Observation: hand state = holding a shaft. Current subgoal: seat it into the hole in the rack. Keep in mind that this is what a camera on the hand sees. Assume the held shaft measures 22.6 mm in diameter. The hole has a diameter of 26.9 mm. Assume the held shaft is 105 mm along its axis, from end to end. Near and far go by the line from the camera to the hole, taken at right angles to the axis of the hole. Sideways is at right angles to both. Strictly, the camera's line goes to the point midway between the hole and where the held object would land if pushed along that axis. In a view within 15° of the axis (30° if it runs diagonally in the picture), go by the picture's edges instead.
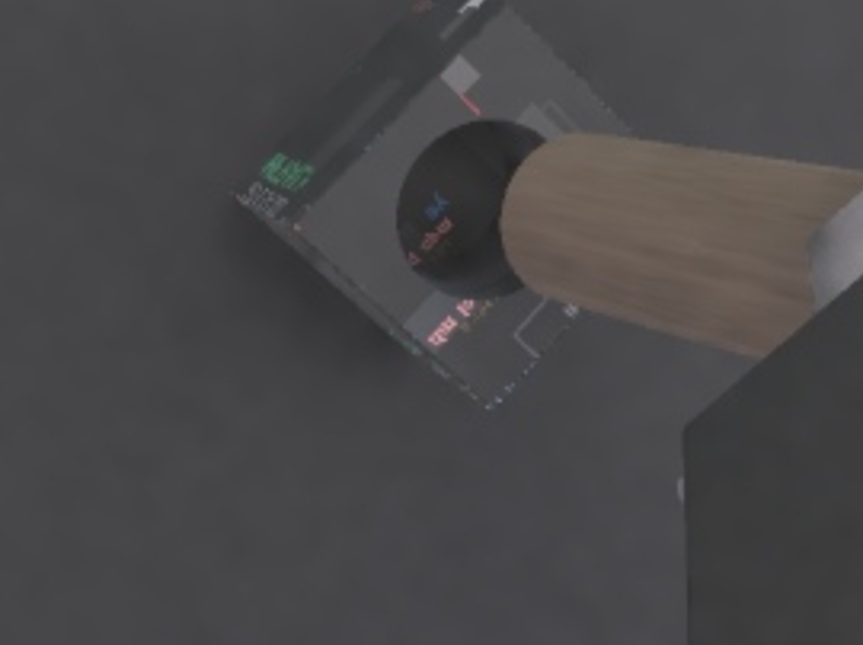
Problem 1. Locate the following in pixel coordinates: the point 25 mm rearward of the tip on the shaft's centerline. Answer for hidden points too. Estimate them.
x=672, y=236
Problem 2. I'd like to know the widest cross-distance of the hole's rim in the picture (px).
187
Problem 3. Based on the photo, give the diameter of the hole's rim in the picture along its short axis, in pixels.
170
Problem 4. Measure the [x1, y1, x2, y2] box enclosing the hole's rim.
[397, 119, 572, 300]
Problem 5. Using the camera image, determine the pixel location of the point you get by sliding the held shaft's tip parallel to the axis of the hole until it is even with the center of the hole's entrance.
x=494, y=183
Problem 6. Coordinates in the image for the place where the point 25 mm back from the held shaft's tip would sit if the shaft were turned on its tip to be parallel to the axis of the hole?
x=653, y=247
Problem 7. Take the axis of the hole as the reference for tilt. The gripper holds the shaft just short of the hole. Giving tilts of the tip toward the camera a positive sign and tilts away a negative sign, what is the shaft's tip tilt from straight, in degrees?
+4.6°
